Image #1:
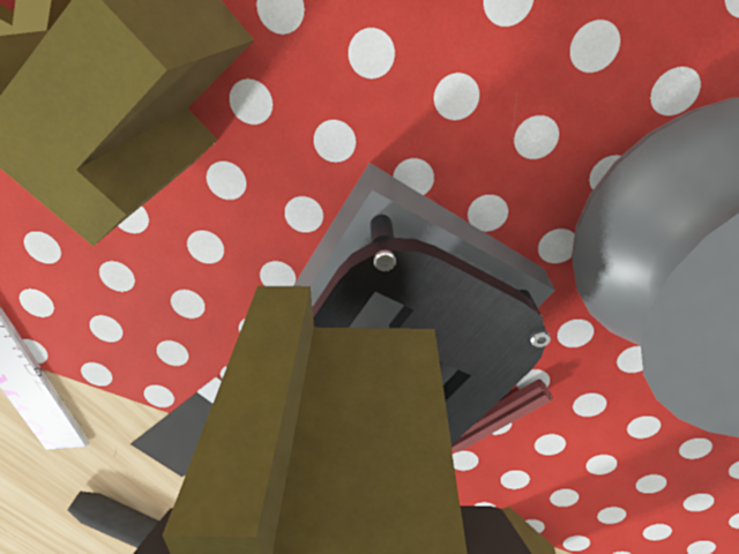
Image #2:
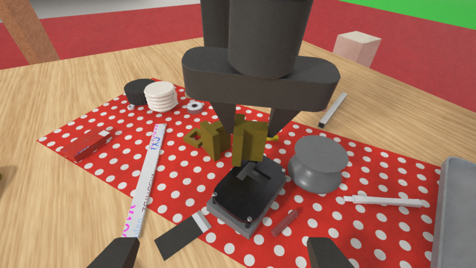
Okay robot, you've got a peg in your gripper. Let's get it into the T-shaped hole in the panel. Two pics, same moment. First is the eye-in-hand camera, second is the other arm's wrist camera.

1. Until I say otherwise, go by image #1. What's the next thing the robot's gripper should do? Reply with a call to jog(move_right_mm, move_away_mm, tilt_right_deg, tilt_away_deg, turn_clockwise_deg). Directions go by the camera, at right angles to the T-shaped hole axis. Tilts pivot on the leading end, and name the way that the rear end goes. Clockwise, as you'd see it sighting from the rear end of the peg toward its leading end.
jog(10.2, 15.8, 3, 1, 31)
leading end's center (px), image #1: (349, 354)
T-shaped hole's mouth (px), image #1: (398, 369)
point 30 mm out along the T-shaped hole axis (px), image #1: (411, 486)
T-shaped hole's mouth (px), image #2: (255, 174)
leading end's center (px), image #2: (247, 155)
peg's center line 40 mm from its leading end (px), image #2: (250, 128)
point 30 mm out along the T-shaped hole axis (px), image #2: (260, 156)
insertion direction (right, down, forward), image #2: [-0.10, 0.71, 0.70]
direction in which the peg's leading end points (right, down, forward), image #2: [-0.05, 0.72, 0.69]
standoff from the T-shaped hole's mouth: 11.1 mm
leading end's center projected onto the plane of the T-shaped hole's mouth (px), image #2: (246, 161)
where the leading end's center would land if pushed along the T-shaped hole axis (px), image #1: (350, 318)

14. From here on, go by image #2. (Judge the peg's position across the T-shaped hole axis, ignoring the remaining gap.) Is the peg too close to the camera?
No.
